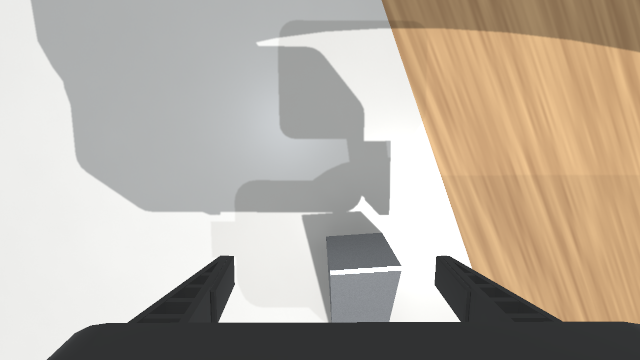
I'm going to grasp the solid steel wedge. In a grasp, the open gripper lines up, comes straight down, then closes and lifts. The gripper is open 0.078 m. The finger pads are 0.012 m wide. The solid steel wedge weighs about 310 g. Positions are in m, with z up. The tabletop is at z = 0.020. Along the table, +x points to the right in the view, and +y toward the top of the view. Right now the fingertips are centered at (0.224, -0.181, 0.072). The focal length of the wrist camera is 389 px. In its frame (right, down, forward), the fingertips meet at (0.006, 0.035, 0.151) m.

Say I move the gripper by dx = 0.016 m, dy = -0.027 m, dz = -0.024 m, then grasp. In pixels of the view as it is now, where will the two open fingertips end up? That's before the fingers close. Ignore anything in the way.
(281, 302) and (448, 302)

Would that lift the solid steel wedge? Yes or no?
Yes
